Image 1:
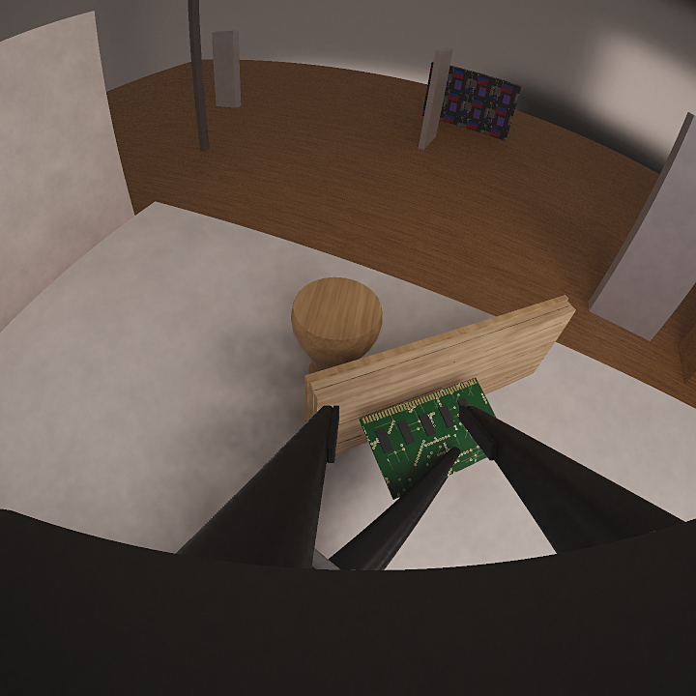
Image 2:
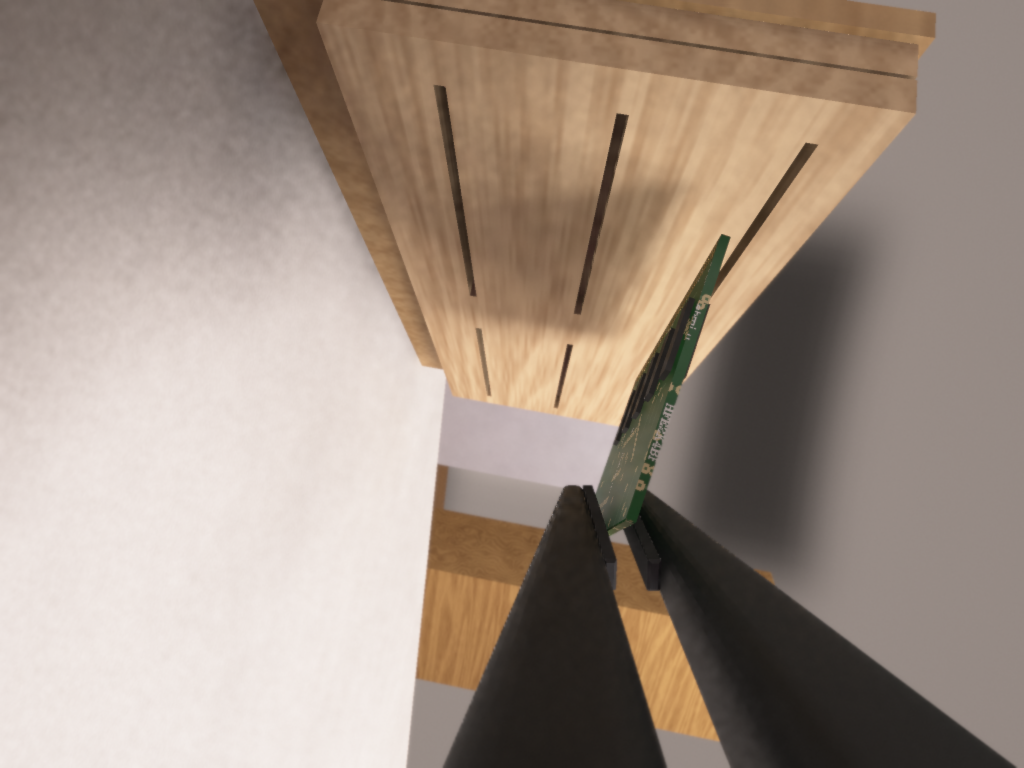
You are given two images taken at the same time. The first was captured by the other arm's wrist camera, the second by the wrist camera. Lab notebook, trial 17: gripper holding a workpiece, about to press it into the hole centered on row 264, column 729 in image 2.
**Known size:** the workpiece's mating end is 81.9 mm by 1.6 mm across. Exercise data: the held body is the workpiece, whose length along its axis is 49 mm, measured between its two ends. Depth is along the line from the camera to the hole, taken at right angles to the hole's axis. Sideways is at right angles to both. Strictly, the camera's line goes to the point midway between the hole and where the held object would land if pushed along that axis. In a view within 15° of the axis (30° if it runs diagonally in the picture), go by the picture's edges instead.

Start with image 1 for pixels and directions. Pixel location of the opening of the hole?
[398, 381]
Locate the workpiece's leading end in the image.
[421, 397]
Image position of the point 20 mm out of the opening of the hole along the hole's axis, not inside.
[414, 409]
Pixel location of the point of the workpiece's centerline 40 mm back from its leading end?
[449, 457]
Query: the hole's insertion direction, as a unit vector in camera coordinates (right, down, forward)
[-0.40, -0.73, 0.55]
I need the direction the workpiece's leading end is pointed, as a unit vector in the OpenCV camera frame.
[-0.36, -0.84, 0.41]
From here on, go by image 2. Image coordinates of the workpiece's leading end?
[671, 326]
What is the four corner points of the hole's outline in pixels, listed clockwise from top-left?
[801, 148], [814, 150], [687, 331], [680, 329]
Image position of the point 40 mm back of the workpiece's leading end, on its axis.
[612, 496]
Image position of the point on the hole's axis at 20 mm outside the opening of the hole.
[719, 355]
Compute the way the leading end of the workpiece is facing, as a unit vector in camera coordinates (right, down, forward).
[0.36, -0.89, 0.26]
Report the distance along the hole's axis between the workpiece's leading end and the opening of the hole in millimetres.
10.7 mm
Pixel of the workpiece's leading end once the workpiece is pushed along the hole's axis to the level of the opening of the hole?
[676, 282]
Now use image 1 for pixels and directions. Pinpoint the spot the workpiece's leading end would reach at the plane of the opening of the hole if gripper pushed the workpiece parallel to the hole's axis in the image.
[413, 383]
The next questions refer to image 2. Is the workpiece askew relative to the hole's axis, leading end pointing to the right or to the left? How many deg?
Right, 10°
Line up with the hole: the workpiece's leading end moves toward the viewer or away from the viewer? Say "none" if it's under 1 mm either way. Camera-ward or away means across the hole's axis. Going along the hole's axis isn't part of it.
Toward
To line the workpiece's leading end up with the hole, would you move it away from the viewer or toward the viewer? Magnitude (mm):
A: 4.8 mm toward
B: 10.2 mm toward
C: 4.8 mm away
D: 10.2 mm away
B
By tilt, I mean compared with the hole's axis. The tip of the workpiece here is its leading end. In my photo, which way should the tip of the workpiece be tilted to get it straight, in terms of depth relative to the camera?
Toward the camera
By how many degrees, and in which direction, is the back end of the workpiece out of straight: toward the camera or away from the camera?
3°, toward the camera
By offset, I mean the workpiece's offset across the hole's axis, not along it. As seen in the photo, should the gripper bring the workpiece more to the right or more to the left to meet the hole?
It should bring it more to the right.
